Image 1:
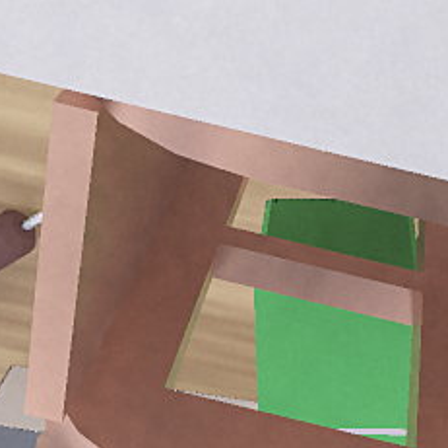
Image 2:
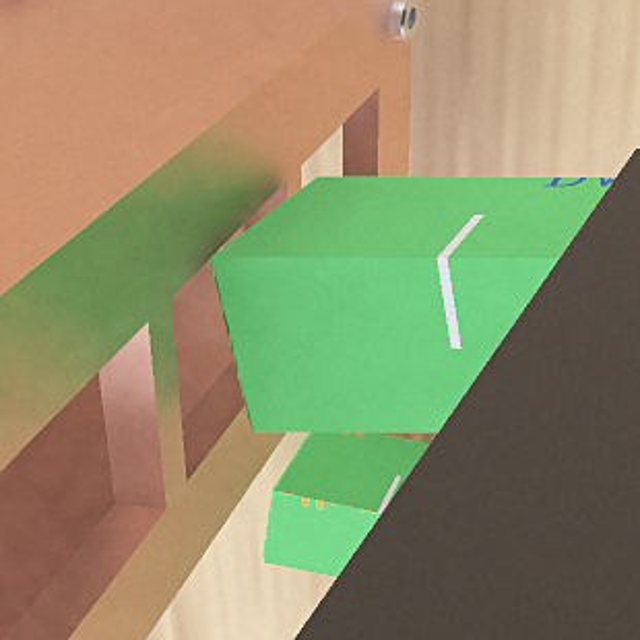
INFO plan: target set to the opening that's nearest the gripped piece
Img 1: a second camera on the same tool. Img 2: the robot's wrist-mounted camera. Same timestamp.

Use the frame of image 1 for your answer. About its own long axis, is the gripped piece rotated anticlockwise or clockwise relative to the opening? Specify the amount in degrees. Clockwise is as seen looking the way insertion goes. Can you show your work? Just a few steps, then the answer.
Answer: Across its leading end, its midline runs from (266, 232) to (410, 233)
Matched to the opening, that would run from (267, 229) to (410, 237)
So it's rolled about 5° clockwise
Answer: clockwise, 5°
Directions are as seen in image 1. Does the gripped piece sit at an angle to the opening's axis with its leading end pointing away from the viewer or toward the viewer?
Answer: away
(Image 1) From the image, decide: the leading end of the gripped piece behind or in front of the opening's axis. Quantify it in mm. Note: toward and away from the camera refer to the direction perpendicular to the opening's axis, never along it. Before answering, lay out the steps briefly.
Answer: Image 1: leading end at (338, 233), opening at (327, 228)
Image 2: leading end at (279, 297), opening at (239, 324)
Let g be the gap along the axis, d the offset away from image 1's camera, and s the offset to the right in image 1
s ≈ 1.4 mm
In image 1 it looks 0.3 mm out along the axis: 0.84 g - 0.55 d = 0.3
In image 2 it looks 2.8 mm out along the axis: 0.93 g + 0.28 d - 0.24 s = 2.8
Solving: g = 2.4 mm, d = 3.2 mm
Answer: behind, 3.2 mm
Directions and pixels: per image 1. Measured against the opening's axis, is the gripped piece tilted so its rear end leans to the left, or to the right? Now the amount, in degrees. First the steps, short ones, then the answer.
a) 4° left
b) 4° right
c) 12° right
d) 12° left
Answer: Leading end at (338, 233)
20 mm back along its center line: (337, 370)
If it were straight, that would be at (306, 360)
The difference has a component of 32.8 px to the right
At about 7.8 px/mm, that's 32.8 / 7.8 = 4.2 mm
Its rear end leans asin(4.2 / 20) = 12° that way, so its leading end points to the left
Answer: c
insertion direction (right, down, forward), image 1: [0.20, -0.88, -0.44]
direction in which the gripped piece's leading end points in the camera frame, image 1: [0.00, -0.92, -0.38]
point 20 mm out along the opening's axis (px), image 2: (447, 353)
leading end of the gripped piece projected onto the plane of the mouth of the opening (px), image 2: (254, 293)
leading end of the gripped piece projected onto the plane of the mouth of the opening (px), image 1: (342, 216)
